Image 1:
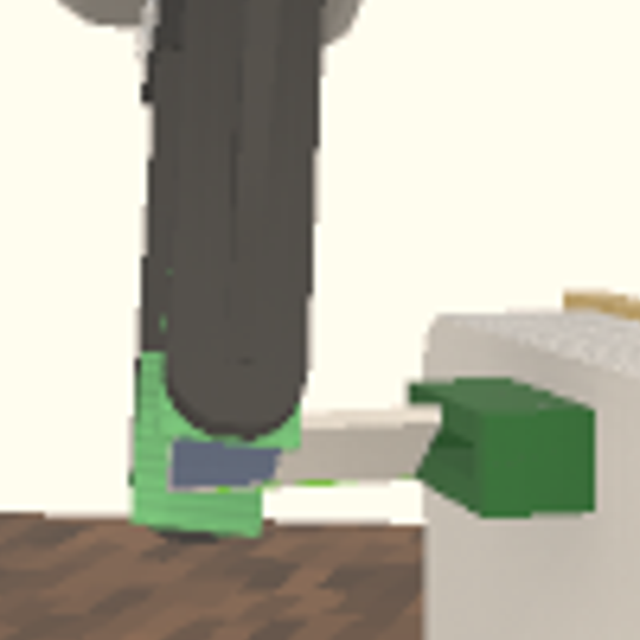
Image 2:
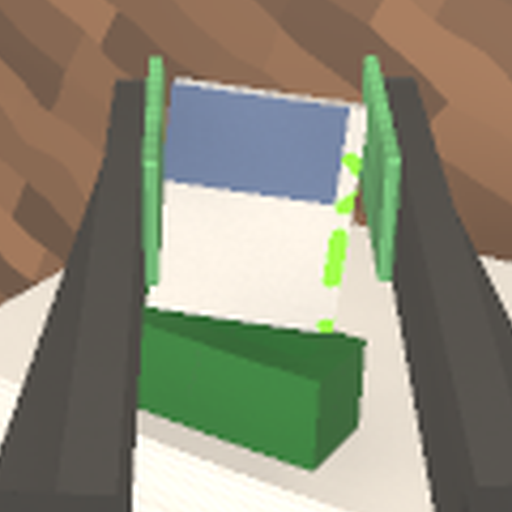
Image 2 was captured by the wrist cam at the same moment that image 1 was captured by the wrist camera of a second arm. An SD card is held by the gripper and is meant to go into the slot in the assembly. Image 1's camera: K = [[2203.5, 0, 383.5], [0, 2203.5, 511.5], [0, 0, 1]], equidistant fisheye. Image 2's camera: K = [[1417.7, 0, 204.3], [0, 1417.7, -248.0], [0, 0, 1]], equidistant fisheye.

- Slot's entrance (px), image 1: (443, 446)
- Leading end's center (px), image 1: (426, 444)
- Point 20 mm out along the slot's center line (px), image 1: (285, 454)
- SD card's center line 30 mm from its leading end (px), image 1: (186, 457)
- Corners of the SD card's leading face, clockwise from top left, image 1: (440, 405), (442, 421), (413, 480), (411, 464)
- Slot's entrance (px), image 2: (226, 323)
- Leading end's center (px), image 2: (239, 317)
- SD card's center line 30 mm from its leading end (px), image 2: (269, 109)
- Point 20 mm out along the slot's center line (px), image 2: (231, 186)
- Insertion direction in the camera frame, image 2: [-0.03, 0.99, 0.11]
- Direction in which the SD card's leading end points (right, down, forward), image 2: [-0.11, 0.98, 0.15]
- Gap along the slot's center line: 2 mm
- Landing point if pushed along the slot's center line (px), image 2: (239, 328)
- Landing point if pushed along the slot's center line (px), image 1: (438, 443)
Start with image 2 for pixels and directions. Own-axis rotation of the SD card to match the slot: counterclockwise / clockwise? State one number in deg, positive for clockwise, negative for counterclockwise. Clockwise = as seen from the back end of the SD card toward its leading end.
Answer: 26
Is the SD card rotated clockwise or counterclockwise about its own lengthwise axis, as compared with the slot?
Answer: Counterclockwise
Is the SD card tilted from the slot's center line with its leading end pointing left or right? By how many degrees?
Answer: Left, 5°
